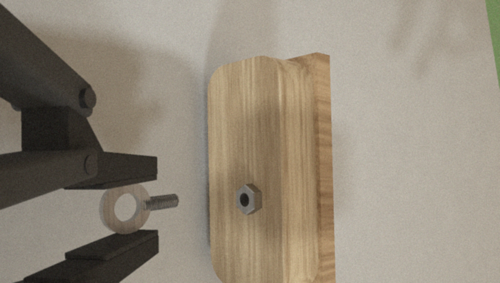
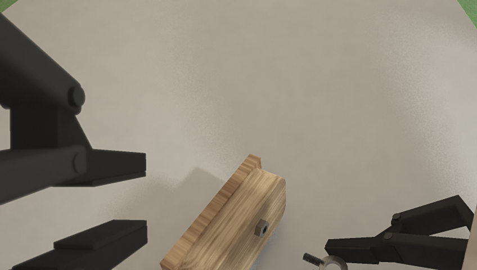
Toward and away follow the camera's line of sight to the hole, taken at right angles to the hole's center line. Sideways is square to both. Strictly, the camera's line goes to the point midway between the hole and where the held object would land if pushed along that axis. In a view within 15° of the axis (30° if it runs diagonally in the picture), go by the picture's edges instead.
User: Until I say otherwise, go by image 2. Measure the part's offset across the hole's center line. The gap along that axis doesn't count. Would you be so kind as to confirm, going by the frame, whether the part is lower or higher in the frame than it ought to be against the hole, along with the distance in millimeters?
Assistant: Lower, 4.4 mm

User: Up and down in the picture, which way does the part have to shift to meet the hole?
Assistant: Up

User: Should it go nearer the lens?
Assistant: Yes

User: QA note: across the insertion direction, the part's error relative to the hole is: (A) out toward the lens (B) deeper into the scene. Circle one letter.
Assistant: B

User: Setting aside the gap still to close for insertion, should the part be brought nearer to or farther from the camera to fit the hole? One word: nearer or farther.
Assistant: nearer
